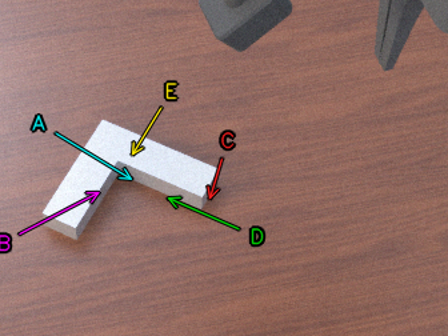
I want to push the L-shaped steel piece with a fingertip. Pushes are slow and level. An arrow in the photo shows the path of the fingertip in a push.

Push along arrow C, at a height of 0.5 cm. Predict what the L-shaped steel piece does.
It slides, and turns clockwise by about 15° (seen from above).
